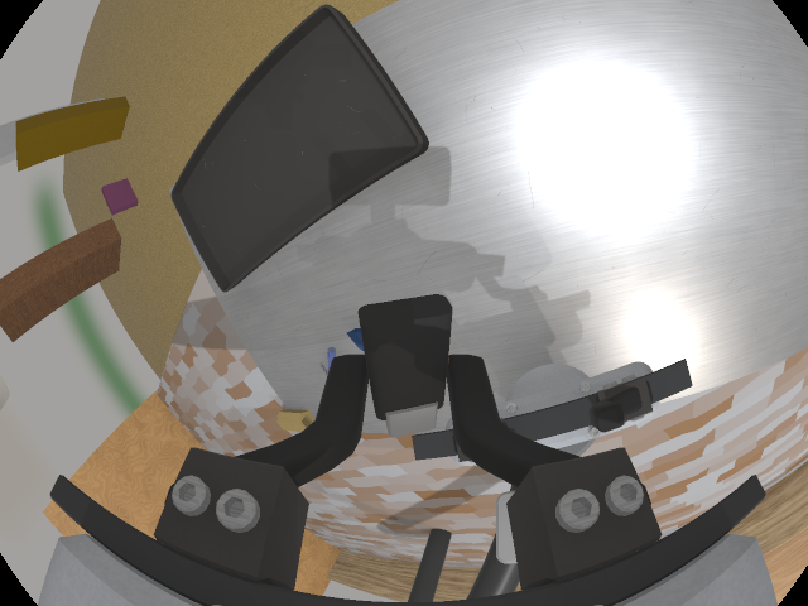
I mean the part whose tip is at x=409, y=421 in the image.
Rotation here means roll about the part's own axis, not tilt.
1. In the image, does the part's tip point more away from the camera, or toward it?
away

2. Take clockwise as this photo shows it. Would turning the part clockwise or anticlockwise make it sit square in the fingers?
clockwise
